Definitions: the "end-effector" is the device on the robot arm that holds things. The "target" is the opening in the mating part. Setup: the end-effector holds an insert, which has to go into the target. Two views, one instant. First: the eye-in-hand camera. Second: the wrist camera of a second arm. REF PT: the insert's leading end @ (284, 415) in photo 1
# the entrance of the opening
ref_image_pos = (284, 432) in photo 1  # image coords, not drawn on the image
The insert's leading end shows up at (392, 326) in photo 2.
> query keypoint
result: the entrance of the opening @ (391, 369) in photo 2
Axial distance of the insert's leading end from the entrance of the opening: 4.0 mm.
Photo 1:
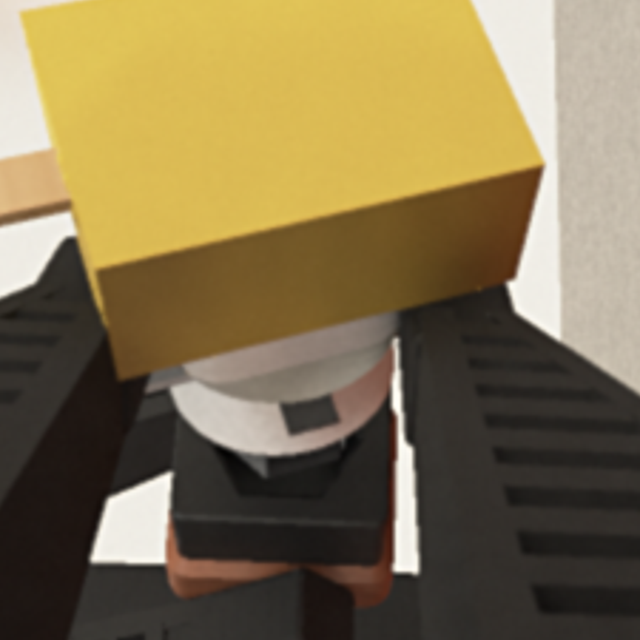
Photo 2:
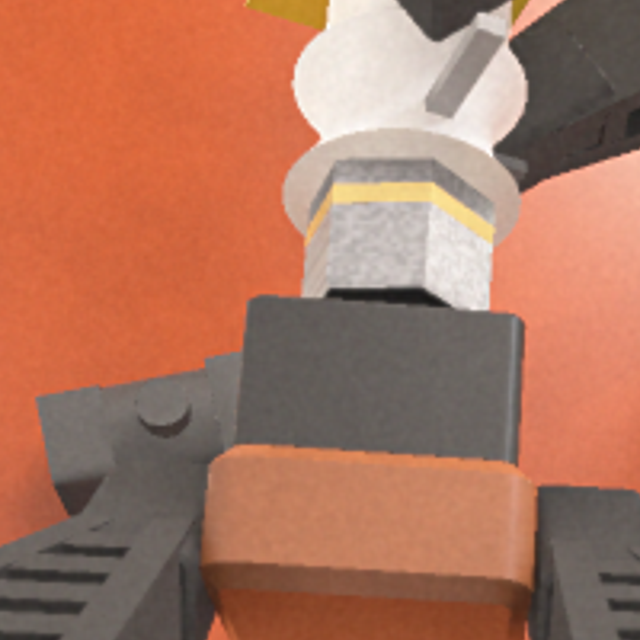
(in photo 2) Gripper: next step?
Twist the insert 19.9° clockwise, as seen from its back end. Then push it straight in.

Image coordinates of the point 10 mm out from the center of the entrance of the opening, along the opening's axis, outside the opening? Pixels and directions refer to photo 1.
(284, 391)

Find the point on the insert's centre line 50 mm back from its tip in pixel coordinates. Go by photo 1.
(281, 133)

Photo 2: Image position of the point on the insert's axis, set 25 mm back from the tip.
(411, 71)

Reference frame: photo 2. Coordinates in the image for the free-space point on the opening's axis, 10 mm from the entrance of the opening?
(399, 262)

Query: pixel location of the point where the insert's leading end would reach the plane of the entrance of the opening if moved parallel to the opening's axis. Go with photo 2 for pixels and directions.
(389, 369)

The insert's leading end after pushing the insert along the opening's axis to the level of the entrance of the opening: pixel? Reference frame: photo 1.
(284, 431)
